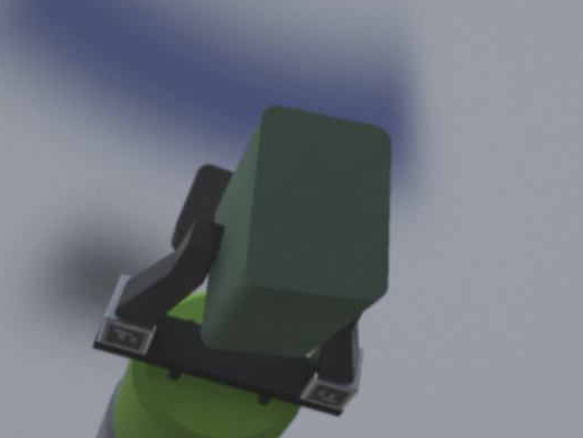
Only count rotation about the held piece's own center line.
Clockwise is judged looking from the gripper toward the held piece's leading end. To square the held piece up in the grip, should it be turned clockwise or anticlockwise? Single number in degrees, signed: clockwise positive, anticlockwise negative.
-11
